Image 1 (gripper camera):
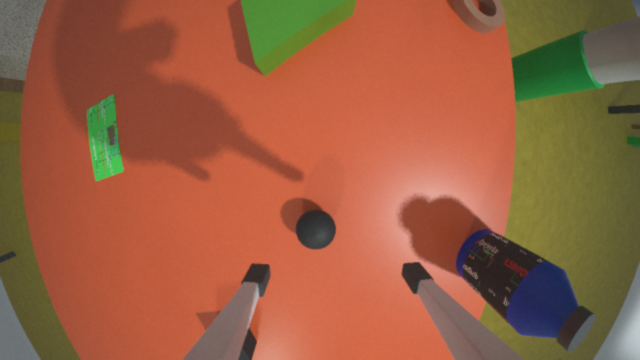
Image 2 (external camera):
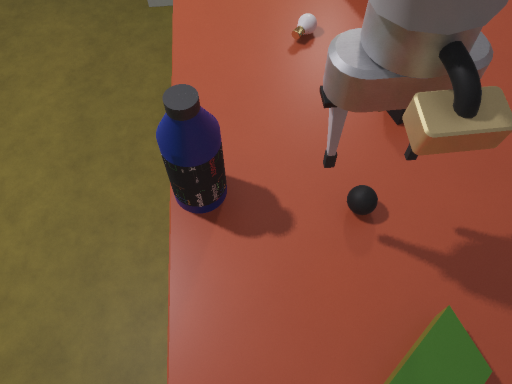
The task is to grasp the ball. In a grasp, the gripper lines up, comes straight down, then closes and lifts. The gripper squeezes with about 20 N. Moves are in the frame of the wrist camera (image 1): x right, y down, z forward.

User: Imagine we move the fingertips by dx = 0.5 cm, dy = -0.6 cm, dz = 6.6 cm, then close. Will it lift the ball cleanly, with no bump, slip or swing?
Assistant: No
